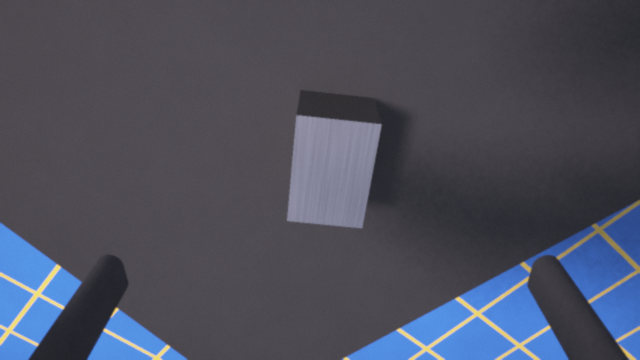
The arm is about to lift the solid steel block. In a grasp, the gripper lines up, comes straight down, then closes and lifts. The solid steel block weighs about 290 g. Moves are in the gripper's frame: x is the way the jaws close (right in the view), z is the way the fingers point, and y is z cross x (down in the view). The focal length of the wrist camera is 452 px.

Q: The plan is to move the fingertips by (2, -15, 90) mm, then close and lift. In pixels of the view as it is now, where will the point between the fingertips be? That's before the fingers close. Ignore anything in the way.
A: (332, 74)

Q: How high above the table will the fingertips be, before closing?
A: 15 mm

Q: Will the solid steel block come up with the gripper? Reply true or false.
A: false
